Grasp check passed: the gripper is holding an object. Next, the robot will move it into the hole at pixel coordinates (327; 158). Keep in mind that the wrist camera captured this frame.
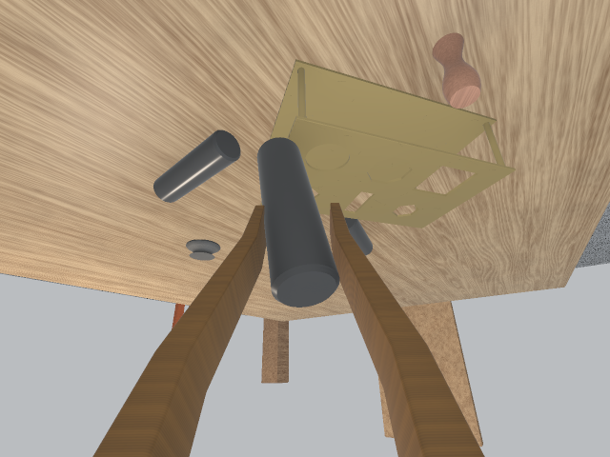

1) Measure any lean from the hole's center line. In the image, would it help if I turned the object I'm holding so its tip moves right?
Yes

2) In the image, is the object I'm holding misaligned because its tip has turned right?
No

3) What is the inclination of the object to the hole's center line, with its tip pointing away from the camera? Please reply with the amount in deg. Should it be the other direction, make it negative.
21

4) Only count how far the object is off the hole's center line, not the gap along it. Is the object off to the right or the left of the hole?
It's off to the left.

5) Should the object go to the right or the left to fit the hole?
It should go to the right.

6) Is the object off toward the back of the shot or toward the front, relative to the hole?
Toward the front

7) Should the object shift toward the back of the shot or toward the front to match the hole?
Toward the back
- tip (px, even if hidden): (278, 156)
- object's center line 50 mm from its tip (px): (288, 203)
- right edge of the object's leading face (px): (297, 154)
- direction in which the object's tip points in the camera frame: [-0.17, -0.68, 0.71]
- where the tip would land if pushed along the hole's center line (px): (278, 148)
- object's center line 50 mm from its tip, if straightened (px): (277, 223)
